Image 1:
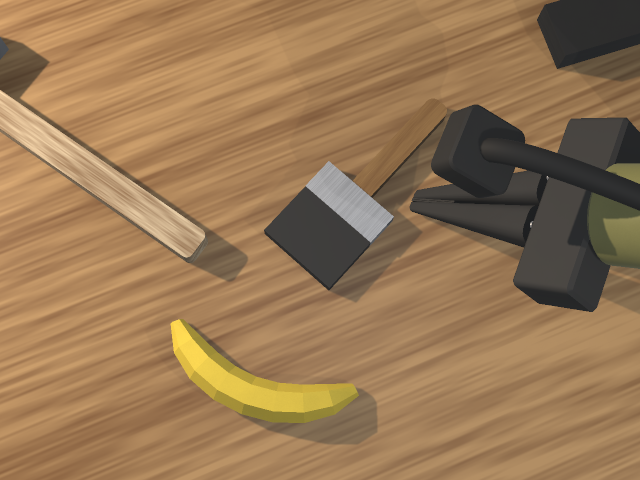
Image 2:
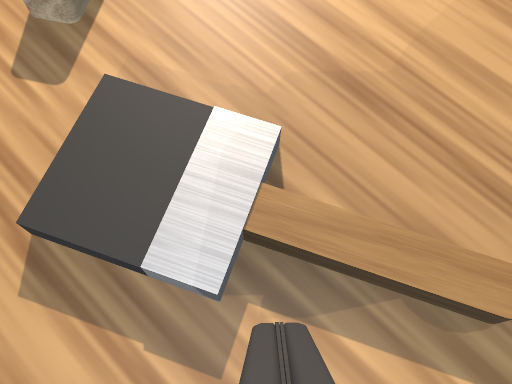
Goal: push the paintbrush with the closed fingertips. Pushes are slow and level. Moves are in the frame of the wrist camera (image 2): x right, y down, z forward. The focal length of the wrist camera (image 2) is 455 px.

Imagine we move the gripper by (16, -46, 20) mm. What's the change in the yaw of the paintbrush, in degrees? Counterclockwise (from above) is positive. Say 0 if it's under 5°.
22
